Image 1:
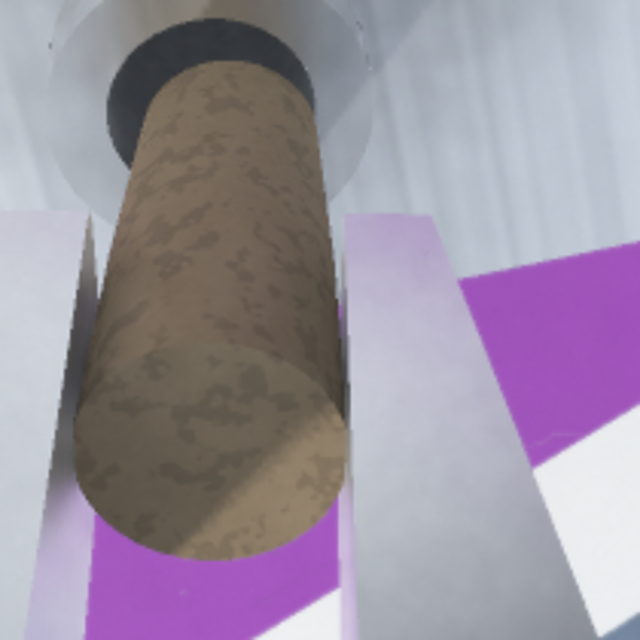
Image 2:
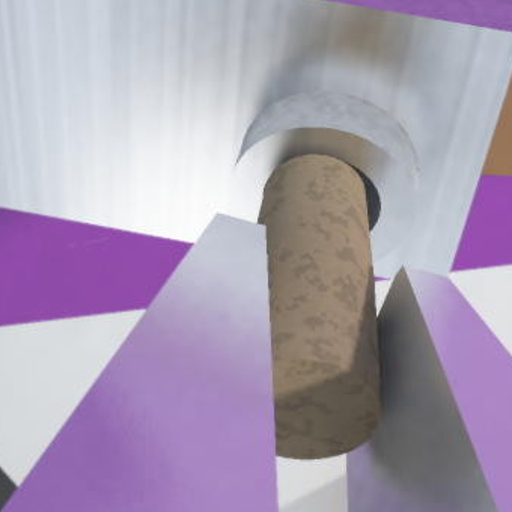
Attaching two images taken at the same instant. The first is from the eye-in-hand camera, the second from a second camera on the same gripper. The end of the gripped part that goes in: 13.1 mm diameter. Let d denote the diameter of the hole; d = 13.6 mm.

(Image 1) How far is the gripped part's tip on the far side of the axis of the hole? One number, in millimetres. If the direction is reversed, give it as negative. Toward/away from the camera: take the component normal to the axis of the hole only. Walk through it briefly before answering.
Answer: Image 1: tip at [230, 136], hole at [211, 112]
Image 2: tip at [315, 194], hole at [321, 203]
Let g be the gap along the axis, d the offset away from image 1's camera, and s the offset to the right in image 1
s ≈ 1.1 mm
In image 1 it looks 1.6 mm out along the axis: 0.5 g + 0.87 d - 0.01 s = 1.6
In image 2 it looks -0.8 mm out along the axis: 0.65 g - 0.75 d - 0.1 s = -0.8
Solving: g = 0.6 mm, d = 1.5 mm
Final answer: 1.5

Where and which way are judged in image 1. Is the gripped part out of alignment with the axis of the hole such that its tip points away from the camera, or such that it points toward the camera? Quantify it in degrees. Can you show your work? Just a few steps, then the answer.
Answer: If it were straight, the gripped part would be seen about 31° from end-on
It's seen about 33° from end-on
Its rear end leans 33 - 31 = 2° away from the camera, so its tip points toward the camera
Final answer: Toward, 2 degrees

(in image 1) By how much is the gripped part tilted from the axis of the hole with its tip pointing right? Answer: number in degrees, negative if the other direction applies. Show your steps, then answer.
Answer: Tip at [230, 136]
20 mm back along its center line: [217, 335]
If it were straight, that would be at [246, 326]
The difference has a component of 29.8 px left
At about 18.38 px/mm, that's 29.8 / 18.38 = 1.6 mm
Its rear end leans asin(1.6 / 20) = 5° that way, so its tip points right
Final answer: 5

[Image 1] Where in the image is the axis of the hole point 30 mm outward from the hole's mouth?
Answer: [232, 419]

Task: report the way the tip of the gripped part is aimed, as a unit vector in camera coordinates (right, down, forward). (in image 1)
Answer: [0.00, -0.39, 0.92]

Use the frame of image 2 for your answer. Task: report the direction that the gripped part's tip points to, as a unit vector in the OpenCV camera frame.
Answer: [0.06, -0.60, 0.80]

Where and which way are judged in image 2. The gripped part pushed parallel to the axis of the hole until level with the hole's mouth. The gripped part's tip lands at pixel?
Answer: [315, 190]

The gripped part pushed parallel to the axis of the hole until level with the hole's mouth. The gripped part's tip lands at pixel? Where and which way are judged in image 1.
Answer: [229, 131]
